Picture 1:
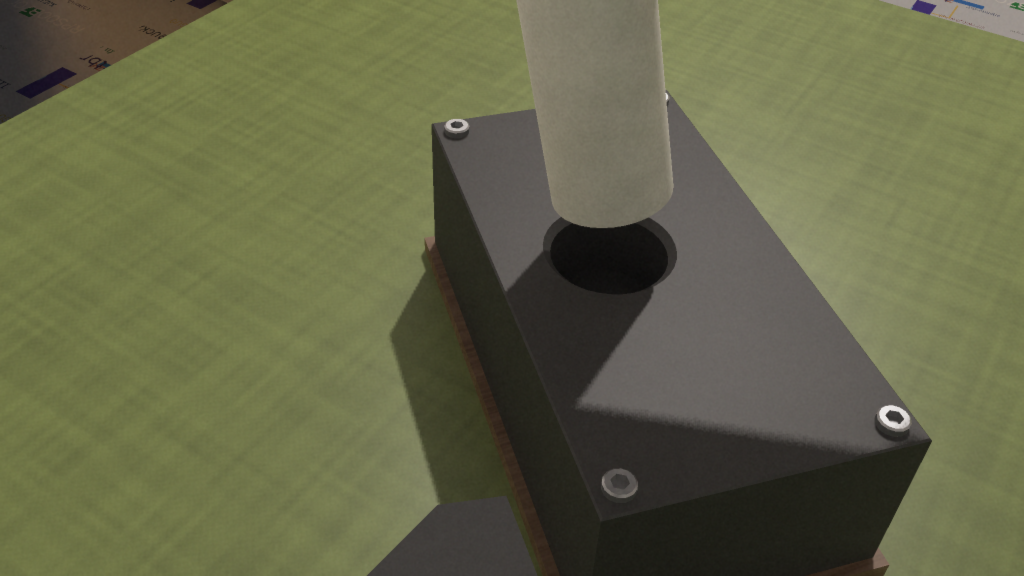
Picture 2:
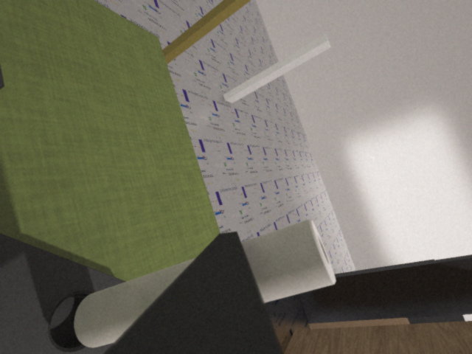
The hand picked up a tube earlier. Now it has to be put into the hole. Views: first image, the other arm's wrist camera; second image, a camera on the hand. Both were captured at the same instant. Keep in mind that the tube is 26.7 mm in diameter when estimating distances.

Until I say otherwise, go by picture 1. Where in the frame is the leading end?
(611, 191)

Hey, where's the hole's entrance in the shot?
(609, 248)

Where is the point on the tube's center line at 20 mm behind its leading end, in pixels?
(601, 111)

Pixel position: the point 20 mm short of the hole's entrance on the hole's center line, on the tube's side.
(618, 177)

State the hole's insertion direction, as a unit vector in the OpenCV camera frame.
[-0.02, 0.73, 0.69]

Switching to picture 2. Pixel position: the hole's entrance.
(78, 319)

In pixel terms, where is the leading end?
(97, 318)

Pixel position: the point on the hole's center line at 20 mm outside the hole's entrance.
(99, 316)

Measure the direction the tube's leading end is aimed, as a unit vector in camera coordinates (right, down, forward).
[-0.89, 0.37, 0.27]

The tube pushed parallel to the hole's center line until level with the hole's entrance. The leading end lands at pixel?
(82, 320)

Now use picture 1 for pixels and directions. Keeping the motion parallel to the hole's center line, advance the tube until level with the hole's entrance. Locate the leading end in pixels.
(605, 241)

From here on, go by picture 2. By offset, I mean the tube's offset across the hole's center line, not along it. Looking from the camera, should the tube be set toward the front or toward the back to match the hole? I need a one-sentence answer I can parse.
It should be set toward the front.

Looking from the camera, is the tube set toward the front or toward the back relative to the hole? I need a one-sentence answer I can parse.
It is set toward the back.

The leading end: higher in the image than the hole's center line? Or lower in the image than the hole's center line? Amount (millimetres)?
0.6 mm lower

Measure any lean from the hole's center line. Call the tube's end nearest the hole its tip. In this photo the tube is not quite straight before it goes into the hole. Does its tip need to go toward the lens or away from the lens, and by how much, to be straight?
Away from the lens, 10°

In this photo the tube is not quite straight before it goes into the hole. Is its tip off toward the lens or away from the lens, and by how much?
Toward the lens, 10°

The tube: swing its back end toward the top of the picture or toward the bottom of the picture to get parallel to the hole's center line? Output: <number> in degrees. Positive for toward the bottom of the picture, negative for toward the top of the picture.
7

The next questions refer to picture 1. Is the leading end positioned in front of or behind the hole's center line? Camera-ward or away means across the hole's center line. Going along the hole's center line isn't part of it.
behind

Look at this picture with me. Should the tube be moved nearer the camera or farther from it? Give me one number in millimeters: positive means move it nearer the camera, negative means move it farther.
+2.1 mm

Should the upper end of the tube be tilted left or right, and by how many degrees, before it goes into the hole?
Right, 12 degrees
